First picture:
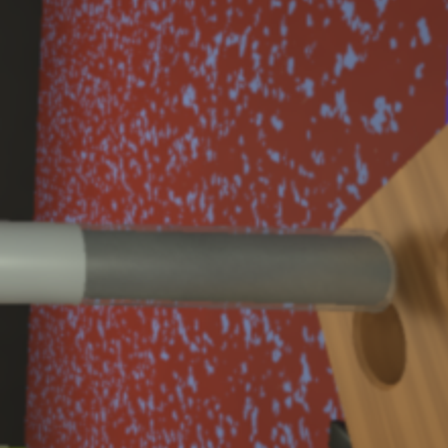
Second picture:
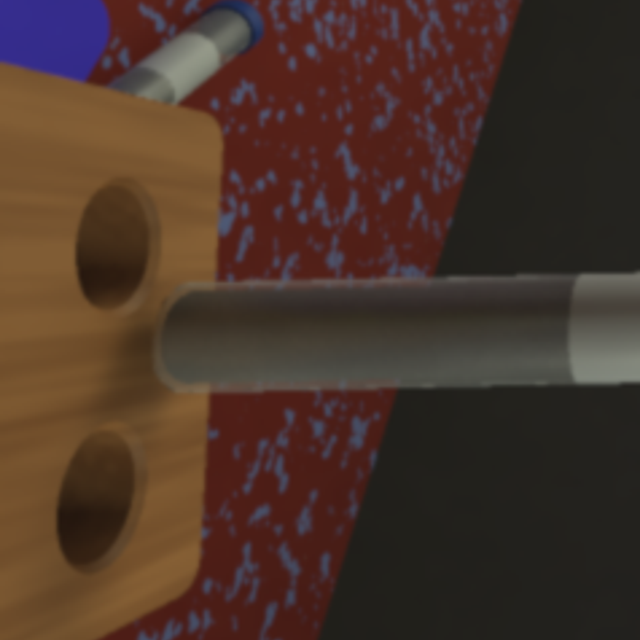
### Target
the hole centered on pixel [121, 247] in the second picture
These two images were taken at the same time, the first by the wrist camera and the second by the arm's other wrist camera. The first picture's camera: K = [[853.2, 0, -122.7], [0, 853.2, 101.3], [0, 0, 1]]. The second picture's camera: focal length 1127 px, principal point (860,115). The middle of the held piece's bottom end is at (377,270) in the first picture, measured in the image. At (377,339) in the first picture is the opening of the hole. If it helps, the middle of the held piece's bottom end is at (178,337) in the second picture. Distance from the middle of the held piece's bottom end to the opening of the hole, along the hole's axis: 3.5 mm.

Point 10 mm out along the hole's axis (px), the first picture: (326,338)
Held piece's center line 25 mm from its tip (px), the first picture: (245,267)
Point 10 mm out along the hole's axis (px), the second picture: (195,245)
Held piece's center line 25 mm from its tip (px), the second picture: (356,333)
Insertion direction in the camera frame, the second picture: [-1.00, 0.01, -0.04]
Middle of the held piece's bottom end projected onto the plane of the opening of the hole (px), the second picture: (154,337)
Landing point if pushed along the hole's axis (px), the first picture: (395,271)
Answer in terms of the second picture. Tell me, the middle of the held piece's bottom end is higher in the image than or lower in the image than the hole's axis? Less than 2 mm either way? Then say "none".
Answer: Lower
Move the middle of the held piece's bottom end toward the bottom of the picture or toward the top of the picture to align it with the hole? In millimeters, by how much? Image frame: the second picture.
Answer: Up, 12.7 mm
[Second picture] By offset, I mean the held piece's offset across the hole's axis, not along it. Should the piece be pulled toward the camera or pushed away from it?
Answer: pulled
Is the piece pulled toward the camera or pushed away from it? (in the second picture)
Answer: pushed
